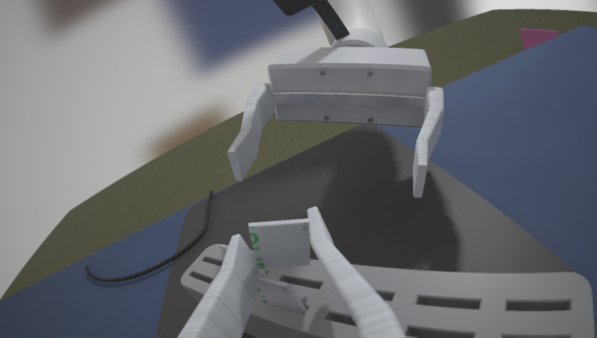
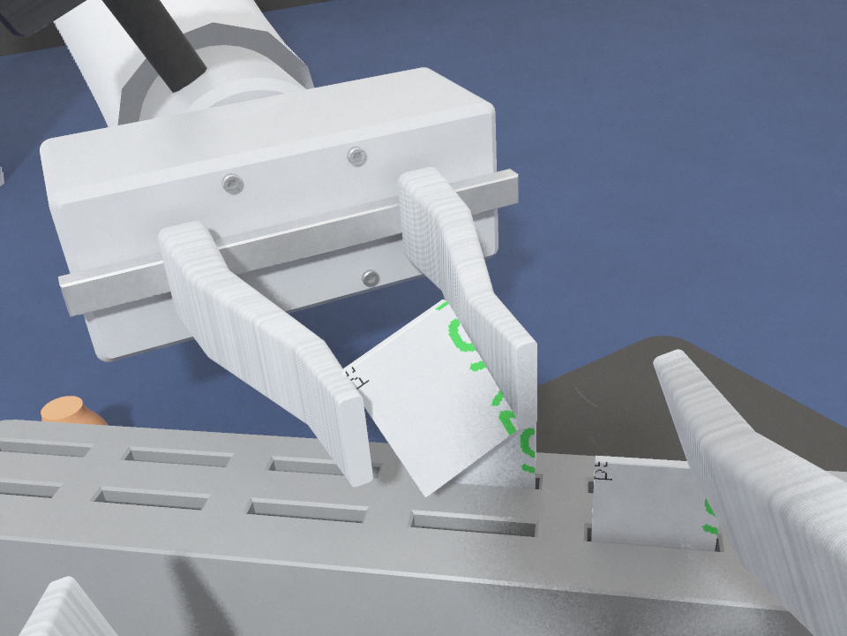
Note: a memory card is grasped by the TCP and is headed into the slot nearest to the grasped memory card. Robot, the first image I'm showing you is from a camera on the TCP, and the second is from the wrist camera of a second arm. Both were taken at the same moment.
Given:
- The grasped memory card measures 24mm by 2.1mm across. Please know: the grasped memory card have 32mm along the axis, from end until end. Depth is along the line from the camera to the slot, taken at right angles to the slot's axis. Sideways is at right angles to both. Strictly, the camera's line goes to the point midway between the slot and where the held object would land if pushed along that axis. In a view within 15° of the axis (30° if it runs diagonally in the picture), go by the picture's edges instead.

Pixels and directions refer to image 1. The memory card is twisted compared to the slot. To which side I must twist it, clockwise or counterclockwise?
Clockwise
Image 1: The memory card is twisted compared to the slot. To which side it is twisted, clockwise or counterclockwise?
Counterclockwise
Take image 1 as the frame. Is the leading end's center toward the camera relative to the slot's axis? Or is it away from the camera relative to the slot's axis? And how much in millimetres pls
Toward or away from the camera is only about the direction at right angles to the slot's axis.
toward, 1.1 mm
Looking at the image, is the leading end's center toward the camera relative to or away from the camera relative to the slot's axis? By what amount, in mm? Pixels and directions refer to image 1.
toward, 1.1 mm
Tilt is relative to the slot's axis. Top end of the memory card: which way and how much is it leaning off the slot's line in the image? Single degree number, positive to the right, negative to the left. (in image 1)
13.9°
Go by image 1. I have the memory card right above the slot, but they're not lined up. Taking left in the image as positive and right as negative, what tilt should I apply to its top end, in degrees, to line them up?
13.9°
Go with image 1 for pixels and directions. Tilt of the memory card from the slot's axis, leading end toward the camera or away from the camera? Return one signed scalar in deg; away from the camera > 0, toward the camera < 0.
22.1
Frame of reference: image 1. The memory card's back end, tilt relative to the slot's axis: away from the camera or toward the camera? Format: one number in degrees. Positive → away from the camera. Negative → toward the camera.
-22.1
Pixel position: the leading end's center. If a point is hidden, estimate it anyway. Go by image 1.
(283, 265)
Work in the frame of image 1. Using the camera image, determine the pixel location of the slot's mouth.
(299, 281)
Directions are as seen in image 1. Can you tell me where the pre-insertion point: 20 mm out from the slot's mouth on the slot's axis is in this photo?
(281, 255)
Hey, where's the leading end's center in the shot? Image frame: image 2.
(472, 460)
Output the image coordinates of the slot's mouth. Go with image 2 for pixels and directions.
(472, 523)
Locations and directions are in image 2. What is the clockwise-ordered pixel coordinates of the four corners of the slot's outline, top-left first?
(413, 512), (535, 521), (534, 534), (410, 524)
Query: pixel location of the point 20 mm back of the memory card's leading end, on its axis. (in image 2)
(424, 384)
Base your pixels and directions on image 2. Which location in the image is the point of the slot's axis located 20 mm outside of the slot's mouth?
(469, 447)
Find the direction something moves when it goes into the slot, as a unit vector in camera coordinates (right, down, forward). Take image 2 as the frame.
[0.06, 0.86, 0.50]
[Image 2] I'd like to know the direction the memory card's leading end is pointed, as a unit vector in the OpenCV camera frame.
[0.49, 0.79, 0.37]
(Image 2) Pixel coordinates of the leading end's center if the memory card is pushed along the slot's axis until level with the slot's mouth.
(475, 516)
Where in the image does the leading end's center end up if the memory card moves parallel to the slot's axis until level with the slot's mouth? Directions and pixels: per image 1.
(296, 284)
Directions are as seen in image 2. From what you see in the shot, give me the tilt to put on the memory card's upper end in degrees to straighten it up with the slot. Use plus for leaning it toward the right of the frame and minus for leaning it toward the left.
25.5°
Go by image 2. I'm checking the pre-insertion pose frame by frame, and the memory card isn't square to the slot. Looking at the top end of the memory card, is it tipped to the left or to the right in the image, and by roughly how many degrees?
To the left, about 25.5°
